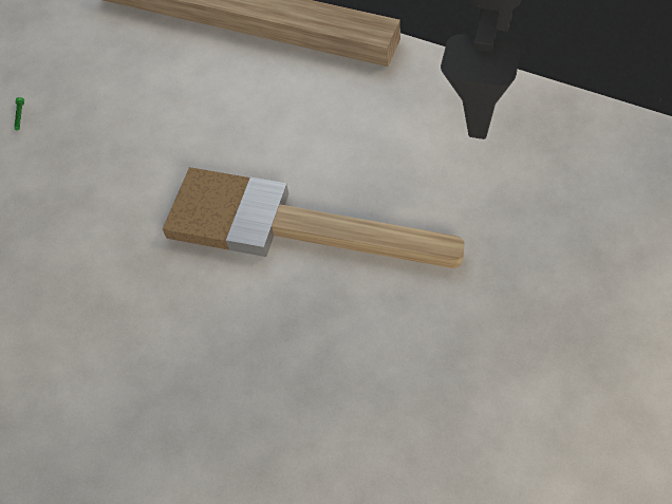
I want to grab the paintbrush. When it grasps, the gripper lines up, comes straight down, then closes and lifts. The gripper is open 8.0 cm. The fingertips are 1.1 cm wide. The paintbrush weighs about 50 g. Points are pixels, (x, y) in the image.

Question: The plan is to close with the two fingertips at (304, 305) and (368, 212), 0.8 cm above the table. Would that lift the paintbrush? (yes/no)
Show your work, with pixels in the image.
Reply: Way in: clear.
The fingers overlap it by 0.4 cm from their tips.
Width at the pads: 1.7 cm
Once gripped, the pads press on it head-on.
Weight: about 50 g
Center of mass: (283, 221), 5.0 cm horizontally from the middle of where it's gripped
The pads can hold that.
Answer: yes
